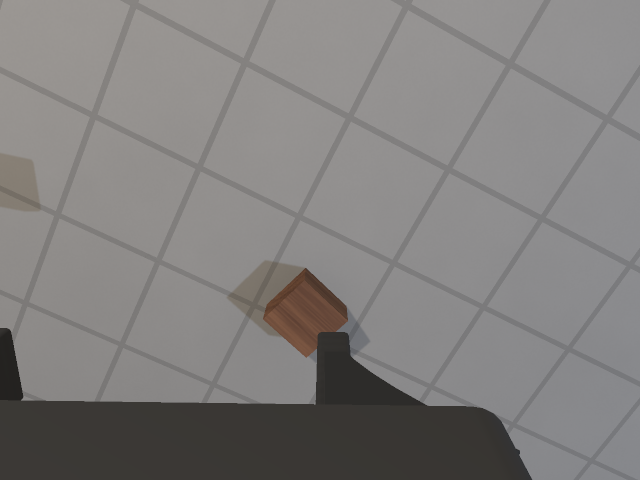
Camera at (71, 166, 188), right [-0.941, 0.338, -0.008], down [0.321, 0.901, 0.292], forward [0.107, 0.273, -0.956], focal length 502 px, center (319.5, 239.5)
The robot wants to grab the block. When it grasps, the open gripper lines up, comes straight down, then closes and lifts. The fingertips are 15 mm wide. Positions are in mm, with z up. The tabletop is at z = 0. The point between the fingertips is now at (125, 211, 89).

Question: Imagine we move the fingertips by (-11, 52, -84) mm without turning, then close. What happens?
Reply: A finger catches its edge, and pushes it aside.
